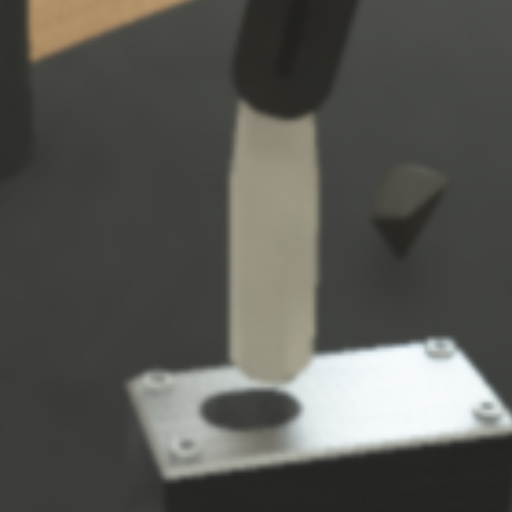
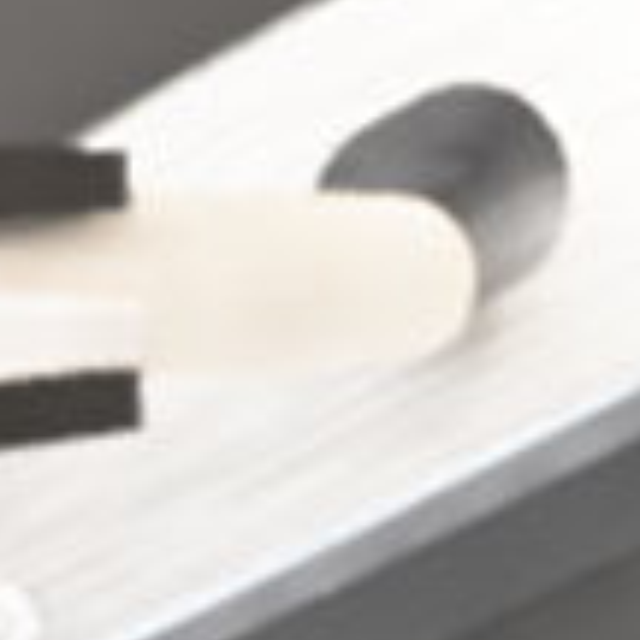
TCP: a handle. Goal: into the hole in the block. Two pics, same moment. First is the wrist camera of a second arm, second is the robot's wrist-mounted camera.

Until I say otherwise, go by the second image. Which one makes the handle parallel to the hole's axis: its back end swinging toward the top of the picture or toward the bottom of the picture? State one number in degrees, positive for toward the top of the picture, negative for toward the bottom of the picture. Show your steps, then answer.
Leading end at x=379, y=274
50 mm back along its center line: x=109, y=290
If it were straight, that would be at x=102, y=272
The difference has a component of 17.2 px toward the bottom of the picture
At about 17.68 px/mm, that's 17.2 / 17.68 = 1.0 mm
Its back end leans asin(1.0 / 50) = 1° that way, so its leading end points toward the top of the picture
Final answer: 1
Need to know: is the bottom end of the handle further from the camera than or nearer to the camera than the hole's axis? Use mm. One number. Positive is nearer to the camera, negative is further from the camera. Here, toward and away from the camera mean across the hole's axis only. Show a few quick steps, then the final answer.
The second image: leading end at x=379, y=274, hole at x=438, y=204
The first image: leading end at x=270, y=376, hole at x=250, y=408
Let g be the gap along the axis, d the offset away from the second image's camera, and s the offset downward in the second image
s ≈ 5.3 mm
In the second image it looks 3.9 mm out along the axis: 0.3 g + 0.95 d - 0.04 s = 3.9
In the first image it looks 6.5 mm out along the axis: 0.86 g - 0.12 d + 0.5 s = 6.5
Solving: g = 4.9 mm, d = 2.8 mm
Final answer: -2.8
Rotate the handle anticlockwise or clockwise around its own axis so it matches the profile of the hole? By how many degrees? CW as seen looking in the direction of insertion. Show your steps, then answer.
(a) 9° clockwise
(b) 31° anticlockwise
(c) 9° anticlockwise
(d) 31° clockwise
Across its leading end, its midline runs from x=376, y=322 to x=382, y=226
Matched to the hole, that would run from x=400, y=317 to x=358, y=232
So it's rolled about 31° clockwise
Final answer: b
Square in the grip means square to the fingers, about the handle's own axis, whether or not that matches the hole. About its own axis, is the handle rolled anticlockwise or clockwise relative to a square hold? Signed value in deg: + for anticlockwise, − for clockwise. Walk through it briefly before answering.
Across its leading end, its midline runs from x=376, y=322 to x=382, y=226
Square in the fingers, that would run from x=382, y=322 to x=376, y=226
So it's rolled about 8° clockwise
Final answer: -8
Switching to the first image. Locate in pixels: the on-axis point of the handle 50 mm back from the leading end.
x=275, y=137
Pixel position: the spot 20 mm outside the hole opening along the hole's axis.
x=252, y=318
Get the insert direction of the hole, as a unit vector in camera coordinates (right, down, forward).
[-0.01, 0.77, 0.64]
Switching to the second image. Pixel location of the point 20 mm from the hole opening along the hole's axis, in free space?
x=350, y=197
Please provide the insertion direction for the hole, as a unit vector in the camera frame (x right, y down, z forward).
[0.36, 0.06, 0.93]
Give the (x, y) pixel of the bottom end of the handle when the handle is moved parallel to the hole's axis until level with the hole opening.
x=400, y=274
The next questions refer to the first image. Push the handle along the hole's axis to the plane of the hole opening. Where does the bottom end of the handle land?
x=270, y=397
